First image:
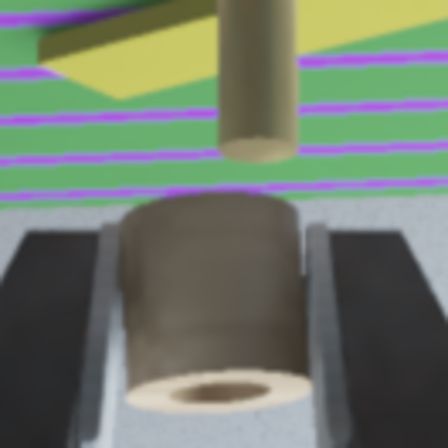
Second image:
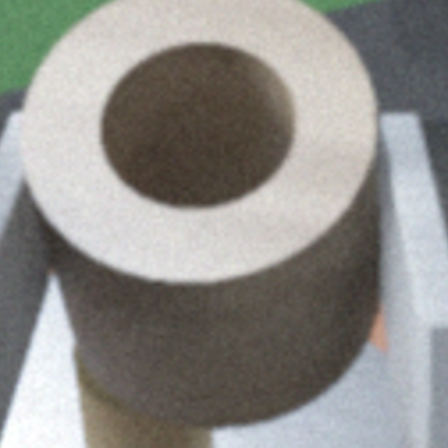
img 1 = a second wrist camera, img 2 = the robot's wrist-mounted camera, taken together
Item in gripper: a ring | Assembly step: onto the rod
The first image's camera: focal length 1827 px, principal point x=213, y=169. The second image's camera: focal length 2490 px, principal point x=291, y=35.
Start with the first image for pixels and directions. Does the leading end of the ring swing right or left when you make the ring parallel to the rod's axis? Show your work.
Leading end at x=209, y=217
10 mm back along its center line: x=215, y=322
If it were straight, that would be at x=209, y=323
The difference has a component of 6.5 px right
At about 10.93 px/mm, that's 6.5 / 10.93 = 0.6 mm
Its rear end leans asin(0.6 / 10) = 3° that way, so its leading end points left
Answer: right
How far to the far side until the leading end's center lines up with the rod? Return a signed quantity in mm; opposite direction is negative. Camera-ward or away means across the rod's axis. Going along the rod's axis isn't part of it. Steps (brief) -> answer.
The first image: leading end at x=209, y=217, rod at x=258, y=150
The second image: leading end at x=223, y=286, rod at x=141, y=351
Let g be the gap along the axis, d the offset away from the first image's camera, and s the offset to the right in the first image
s ≈ -4.6 mm
In the first image it looks 6.2 mm out along the axis: 0.95 g + 0.3 d = 6.2
In the second image it looks 3.0 mm out along the axis: 0.48 g + 0.87 d + 0.08 s = 3.0
Solving: g = 6.4 mm, d = 0.3 mm
Answer: -0.3
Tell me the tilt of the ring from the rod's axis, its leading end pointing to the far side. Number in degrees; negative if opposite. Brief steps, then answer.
Leading end at x=209, y=217
10 mm back along its center line: x=215, y=322
If it were straight, that would be at x=209, y=323
The difference has a component of 0.9 px to the near side
At about 2.27 px/mm, that's 0.9 / 2.27 = 0.4 mm
Its rear end leans asin(0.4 / 10) = 2° that way, so its leading end points to the far side
Answer: +2
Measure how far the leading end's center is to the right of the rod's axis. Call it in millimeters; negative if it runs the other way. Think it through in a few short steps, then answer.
Leading end at x=209, y=217, rod at x=258, y=150
Gap along the axis ≈ 6.4 mm
Pushed straight on, it lands at x=209, y=151
Its miss has a component of 49.0 px left
Scale that way ≈ 10.63 px/mm
Offset = 49.0 / 10.63 = 4.6 mm
Answer: -4.6
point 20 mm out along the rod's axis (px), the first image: x=259, y=360
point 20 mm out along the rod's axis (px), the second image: x=124, y=153
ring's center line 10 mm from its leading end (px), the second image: x=208, y=193
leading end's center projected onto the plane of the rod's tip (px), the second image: x=225, y=345
